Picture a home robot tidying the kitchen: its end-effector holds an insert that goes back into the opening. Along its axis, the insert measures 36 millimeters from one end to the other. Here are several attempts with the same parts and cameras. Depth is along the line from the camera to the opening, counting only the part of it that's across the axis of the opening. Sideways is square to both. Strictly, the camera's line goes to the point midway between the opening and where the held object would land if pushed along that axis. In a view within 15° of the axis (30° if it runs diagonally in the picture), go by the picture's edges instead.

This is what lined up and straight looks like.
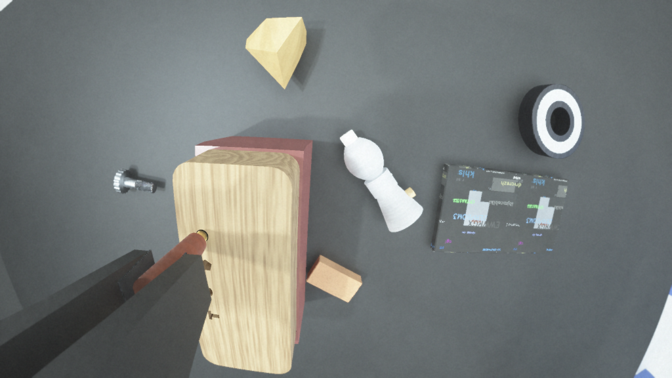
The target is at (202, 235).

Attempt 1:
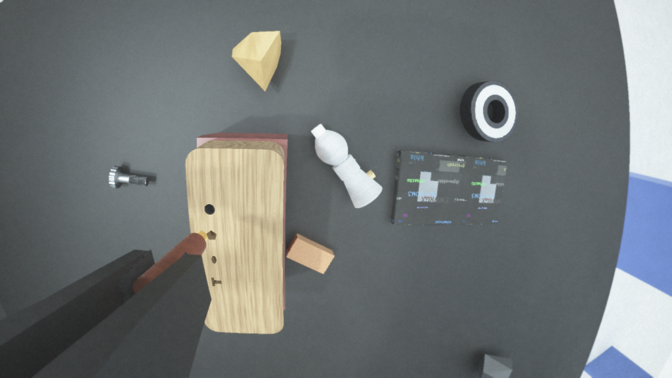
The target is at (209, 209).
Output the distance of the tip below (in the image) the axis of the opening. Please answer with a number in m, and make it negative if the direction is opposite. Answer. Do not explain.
0.0003
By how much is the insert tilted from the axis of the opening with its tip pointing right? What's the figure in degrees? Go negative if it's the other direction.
9

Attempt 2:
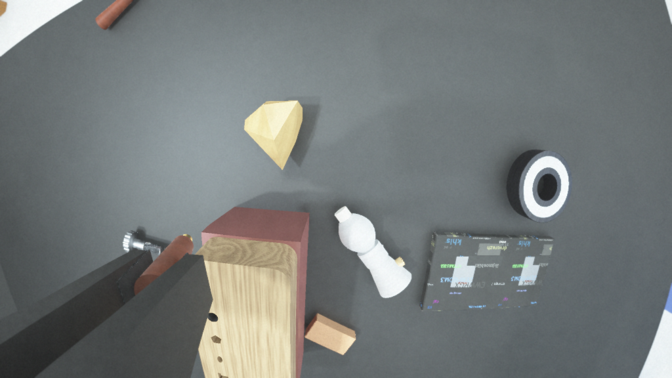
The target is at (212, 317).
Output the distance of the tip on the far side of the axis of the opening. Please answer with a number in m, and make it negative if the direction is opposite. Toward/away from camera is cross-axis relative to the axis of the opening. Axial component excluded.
-0.0236
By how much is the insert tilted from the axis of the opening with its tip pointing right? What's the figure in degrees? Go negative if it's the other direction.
-9

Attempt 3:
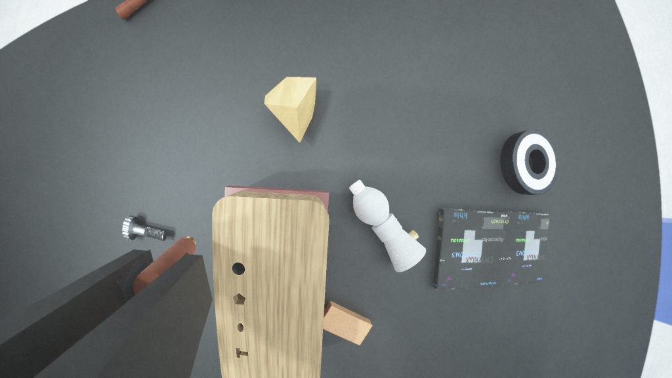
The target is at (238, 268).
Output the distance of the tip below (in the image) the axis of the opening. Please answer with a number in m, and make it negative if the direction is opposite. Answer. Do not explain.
-0.0100
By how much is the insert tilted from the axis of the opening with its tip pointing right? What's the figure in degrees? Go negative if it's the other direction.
-4

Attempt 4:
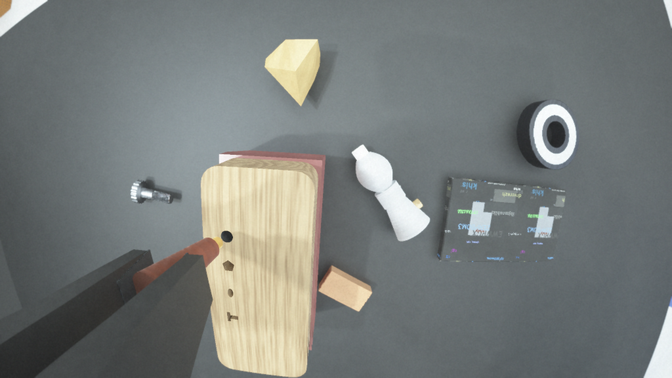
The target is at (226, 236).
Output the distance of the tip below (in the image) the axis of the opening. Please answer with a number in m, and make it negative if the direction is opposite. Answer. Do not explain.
-0.0010
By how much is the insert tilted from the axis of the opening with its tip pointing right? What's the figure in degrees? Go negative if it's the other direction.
11

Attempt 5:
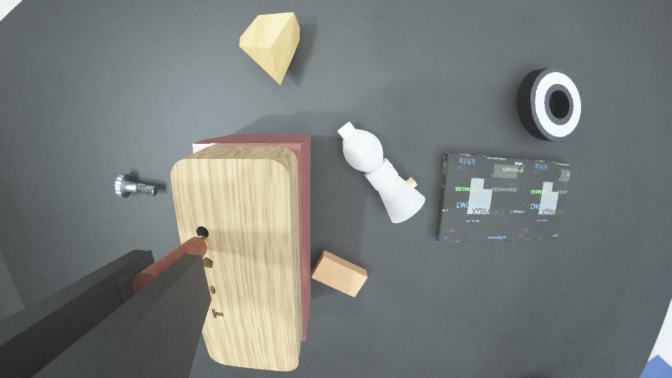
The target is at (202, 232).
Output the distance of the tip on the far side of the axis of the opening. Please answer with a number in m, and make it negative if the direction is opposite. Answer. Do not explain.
0.0023
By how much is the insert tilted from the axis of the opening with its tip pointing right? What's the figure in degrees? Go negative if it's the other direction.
4

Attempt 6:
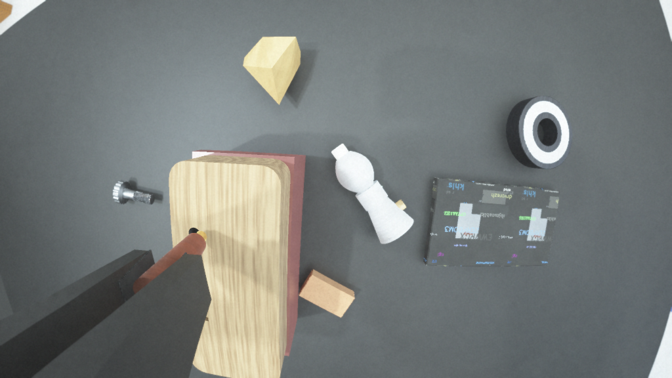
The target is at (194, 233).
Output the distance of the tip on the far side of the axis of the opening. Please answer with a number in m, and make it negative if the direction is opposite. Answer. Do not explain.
-0.0033
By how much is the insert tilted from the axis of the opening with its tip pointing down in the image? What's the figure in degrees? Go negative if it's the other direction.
-5

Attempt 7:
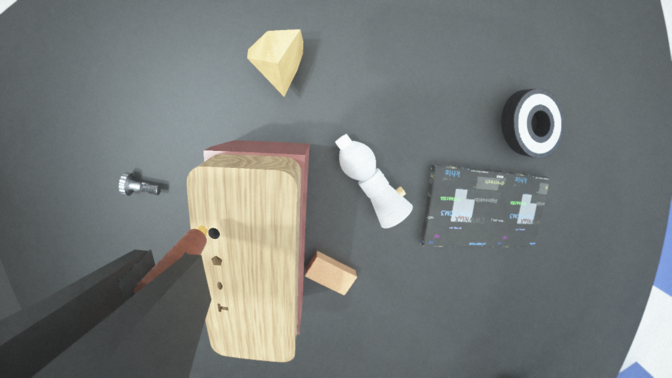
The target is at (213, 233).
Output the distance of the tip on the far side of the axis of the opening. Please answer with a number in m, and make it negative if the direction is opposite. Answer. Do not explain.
-0.0045
